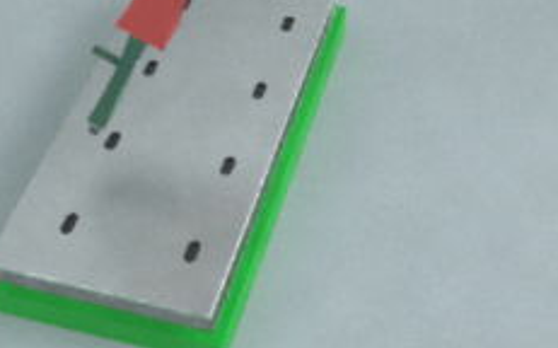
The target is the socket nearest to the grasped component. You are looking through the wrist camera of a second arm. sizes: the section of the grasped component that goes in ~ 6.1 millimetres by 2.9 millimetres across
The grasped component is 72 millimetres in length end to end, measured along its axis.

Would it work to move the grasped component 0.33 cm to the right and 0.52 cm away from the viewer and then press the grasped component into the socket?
No. Tilt the grasped component's top 29° to the left, pivoting on its tip. Then make that move, and push it straight in.

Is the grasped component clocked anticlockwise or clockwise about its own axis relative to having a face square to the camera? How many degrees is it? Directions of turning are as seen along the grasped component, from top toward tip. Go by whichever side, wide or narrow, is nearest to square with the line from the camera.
Unclear from this view: probably between 13° clockwise and 20° anticlockwise. I'd look again from closer, or from another side.
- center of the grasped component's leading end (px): (95, 127)
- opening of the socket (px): (112, 140)
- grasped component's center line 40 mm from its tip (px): (154, 11)
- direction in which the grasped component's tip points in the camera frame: [-0.48, 0.70, 0.53]
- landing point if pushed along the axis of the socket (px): (103, 158)
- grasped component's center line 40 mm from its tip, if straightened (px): (67, 14)
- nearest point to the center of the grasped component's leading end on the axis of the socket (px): (105, 109)
